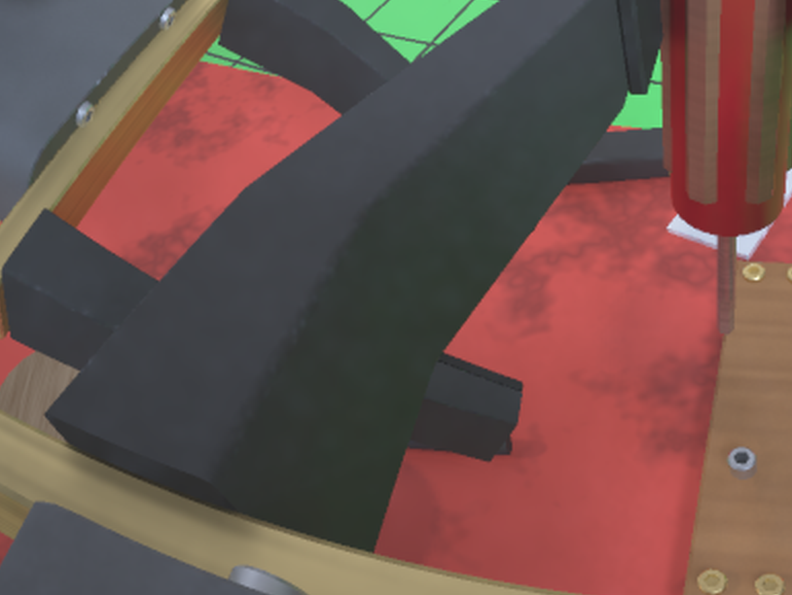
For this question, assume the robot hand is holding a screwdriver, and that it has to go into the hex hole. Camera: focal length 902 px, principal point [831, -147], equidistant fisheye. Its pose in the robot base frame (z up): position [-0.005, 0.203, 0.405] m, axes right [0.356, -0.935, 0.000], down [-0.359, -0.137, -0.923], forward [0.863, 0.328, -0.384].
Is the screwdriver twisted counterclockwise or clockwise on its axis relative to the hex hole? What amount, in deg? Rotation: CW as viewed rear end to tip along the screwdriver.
Can't tell exactly from this view: probably between 20° clockwise and 20° counterclockwise. A closer look or another angle would help.
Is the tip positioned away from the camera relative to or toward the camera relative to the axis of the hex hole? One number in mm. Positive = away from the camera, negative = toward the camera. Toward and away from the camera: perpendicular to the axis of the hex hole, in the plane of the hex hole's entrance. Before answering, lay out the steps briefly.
Tip at [725, 328], hex hole at [741, 457]
Gap along the axis ≈ 44.5 mm
Pushed straight in, it lands at [742, 450]
Its miss has a component of 7.6 px away from the camera
Scale that way ≈ 3.92 px/mm
Offset = 7.6 / 3.92 = 1.9 mm
Answer: 1.9
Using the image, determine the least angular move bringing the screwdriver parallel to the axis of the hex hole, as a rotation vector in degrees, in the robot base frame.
[-5, -1, 0]
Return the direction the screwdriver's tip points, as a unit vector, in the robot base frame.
[-0.02, 0.08, -1.00]
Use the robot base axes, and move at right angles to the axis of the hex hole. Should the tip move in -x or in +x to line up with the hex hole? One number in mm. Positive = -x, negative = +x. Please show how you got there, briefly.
Move right ≈ -0.4 mm, along [0.52, -0.85, 0.00]
Move away from the camera ≈ -1.9 mm, along [0.85, 0.52, 0.00]
x: -0.4 × 0.52 + -1.9 × 0.85 = -1.8 mm
Answer: 1.8
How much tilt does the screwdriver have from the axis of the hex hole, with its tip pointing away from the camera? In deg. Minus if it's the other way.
1
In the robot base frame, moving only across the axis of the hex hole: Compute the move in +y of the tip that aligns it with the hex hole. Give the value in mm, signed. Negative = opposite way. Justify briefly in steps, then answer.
Move right ≈ -0.4 mm, along [0.52, -0.85, 0.00]
Move away from the camera ≈ -1.9 mm, along [0.85, 0.52, 0.00]
y: -0.4 × -0.85 + -1.9 × 0.52 = -0.6 mm
Answer: -0.6
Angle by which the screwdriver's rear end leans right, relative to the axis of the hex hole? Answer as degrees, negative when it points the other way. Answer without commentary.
5
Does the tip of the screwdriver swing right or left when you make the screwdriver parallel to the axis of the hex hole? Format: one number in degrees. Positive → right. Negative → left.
5
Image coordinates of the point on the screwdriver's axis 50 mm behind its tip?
[729, 116]
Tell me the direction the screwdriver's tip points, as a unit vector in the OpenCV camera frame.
[-0.08, 0.92, 0.39]
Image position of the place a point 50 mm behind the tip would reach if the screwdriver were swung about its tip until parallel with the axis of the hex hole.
[700, 113]
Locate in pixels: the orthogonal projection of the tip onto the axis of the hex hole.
[724, 337]
